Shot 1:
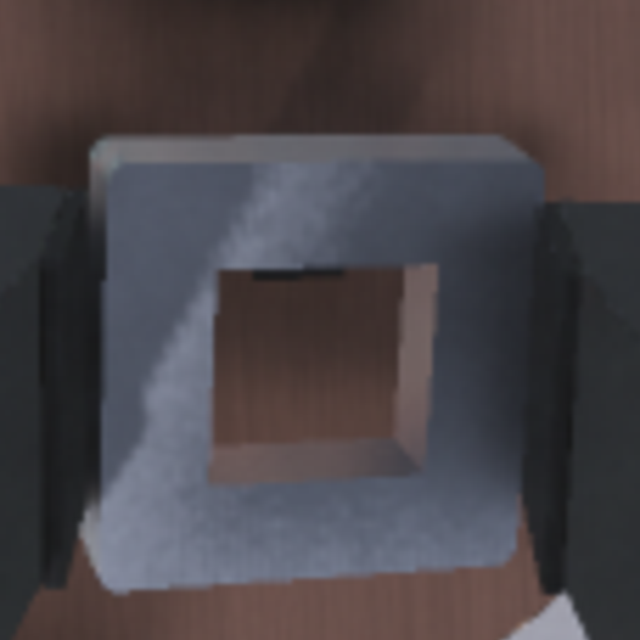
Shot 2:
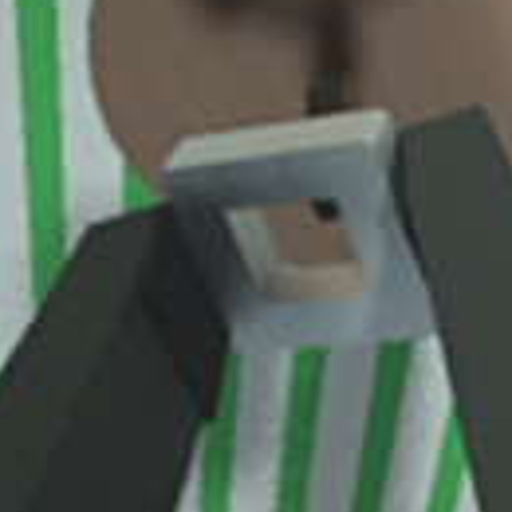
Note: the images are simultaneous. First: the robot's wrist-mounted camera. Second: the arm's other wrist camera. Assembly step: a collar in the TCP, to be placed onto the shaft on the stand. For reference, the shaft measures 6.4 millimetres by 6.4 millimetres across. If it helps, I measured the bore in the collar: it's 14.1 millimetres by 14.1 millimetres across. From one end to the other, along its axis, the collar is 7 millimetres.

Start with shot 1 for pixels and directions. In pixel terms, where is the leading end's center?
(296, 341)

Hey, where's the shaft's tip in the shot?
(296, 233)

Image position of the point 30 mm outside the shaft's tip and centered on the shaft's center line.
(305, 293)

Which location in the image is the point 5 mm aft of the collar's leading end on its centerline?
(315, 365)

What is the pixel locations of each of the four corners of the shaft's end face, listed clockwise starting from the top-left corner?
(247, 189), (340, 184), (345, 276), (252, 281)

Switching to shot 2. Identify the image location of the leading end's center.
(316, 218)

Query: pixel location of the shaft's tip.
(333, 199)

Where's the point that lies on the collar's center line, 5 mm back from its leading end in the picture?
(304, 243)

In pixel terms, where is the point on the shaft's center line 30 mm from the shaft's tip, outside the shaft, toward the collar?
(331, 380)

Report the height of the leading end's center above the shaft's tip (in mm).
9.9 mm

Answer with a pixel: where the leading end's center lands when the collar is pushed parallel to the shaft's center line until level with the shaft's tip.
(317, 167)

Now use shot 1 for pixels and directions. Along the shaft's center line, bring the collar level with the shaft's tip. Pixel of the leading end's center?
(294, 318)

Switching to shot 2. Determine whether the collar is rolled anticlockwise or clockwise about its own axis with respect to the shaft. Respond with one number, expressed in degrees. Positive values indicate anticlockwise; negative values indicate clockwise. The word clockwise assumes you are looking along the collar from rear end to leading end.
-5

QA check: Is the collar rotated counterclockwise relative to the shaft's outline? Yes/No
No

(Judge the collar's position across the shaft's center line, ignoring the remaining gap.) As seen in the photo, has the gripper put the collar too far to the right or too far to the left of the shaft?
It has put it too far to the left.

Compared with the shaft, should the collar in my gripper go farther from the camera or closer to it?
It should go farther from the camera.

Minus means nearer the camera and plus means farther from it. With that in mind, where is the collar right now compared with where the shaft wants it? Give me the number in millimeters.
-5.5 mm
